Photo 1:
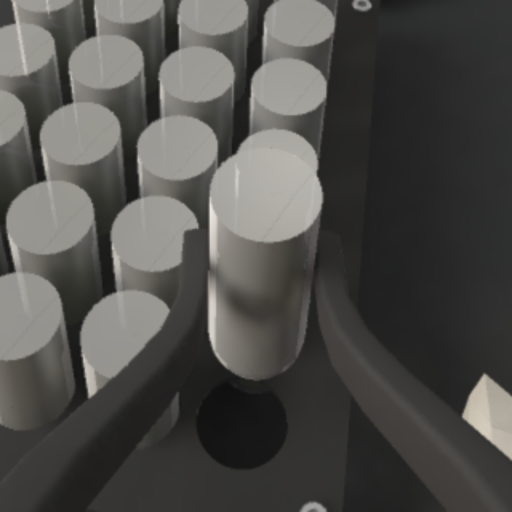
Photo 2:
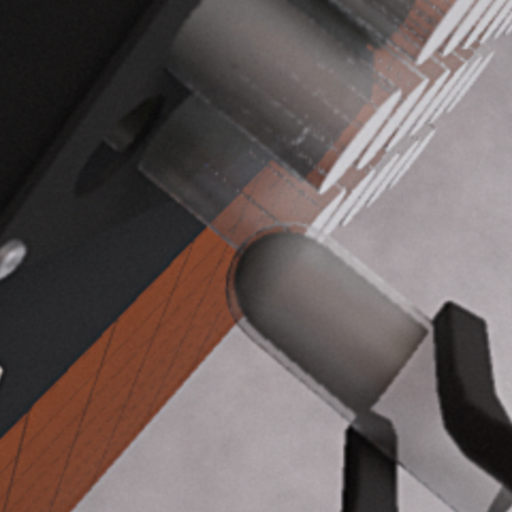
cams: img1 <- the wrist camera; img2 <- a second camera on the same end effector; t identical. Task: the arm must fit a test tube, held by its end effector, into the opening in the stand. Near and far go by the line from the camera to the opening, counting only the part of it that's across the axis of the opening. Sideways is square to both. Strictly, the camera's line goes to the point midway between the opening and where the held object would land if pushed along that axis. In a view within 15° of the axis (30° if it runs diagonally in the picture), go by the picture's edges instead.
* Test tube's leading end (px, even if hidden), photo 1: (255, 350)
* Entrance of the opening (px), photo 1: (242, 421)
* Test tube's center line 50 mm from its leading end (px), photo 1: (265, 199)
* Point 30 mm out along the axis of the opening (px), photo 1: (246, 349)
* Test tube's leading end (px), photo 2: (241, 246)
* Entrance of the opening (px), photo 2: (120, 145)
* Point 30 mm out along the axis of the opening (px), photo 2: (275, 273)
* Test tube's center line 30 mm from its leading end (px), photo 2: (399, 378)
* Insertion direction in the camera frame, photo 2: [-0.78, -0.60, 0.16]
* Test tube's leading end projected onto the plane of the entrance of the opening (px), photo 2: (124, 150)
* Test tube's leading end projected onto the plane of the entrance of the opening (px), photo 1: (251, 405)
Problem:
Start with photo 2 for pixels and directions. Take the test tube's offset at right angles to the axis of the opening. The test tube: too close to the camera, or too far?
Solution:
Too far
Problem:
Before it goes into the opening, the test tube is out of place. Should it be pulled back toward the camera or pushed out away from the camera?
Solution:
Pulled back
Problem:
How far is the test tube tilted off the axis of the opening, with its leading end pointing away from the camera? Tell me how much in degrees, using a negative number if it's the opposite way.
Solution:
0
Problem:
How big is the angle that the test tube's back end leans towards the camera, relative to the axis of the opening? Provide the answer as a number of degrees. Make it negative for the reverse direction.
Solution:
0
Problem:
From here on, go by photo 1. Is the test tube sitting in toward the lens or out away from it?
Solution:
out
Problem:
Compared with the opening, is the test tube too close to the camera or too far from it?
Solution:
Too far
